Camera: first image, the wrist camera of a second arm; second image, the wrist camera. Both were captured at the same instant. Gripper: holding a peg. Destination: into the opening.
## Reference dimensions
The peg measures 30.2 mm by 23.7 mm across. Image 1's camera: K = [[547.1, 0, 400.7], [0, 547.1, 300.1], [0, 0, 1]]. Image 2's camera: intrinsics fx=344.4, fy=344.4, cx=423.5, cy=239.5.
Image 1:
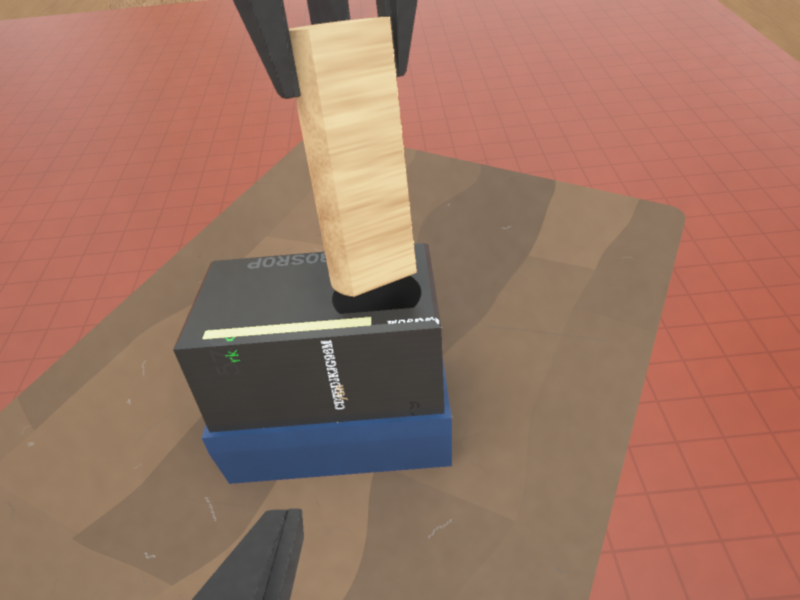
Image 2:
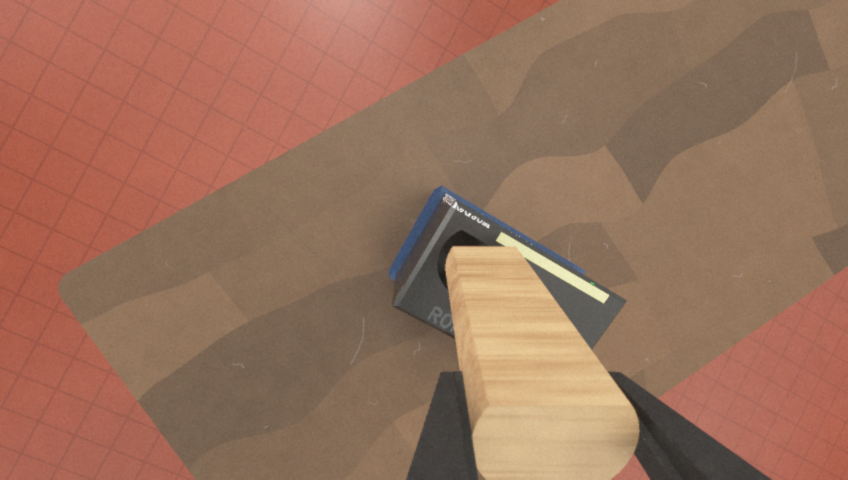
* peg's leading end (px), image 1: (373, 275)
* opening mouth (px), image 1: (376, 294)
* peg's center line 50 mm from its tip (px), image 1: (352, 130)
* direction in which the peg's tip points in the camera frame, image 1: [0.11, 0.87, 0.49]
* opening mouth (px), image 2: (475, 264)
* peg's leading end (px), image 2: (483, 266)
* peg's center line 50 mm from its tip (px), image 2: (514, 343)
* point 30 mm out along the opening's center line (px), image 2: (492, 288)
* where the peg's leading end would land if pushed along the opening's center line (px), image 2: (478, 260)
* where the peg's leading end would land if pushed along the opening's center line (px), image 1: (376, 297)
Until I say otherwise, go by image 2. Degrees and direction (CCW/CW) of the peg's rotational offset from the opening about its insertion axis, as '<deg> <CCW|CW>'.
30 CCW
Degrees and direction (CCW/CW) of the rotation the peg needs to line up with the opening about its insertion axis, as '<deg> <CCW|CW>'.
30 CW
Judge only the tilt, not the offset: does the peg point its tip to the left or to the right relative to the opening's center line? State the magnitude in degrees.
right, 3°
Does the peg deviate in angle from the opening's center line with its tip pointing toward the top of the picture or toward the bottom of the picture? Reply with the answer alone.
up
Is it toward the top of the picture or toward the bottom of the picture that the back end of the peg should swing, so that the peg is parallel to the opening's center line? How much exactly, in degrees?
up, 8°
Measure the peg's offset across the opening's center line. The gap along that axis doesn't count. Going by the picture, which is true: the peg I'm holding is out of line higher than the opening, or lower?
higher
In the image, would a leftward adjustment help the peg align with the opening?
Yes
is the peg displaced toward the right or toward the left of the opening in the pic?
toward the right
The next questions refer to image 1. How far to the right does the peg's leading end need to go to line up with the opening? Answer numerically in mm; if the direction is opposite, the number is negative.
0
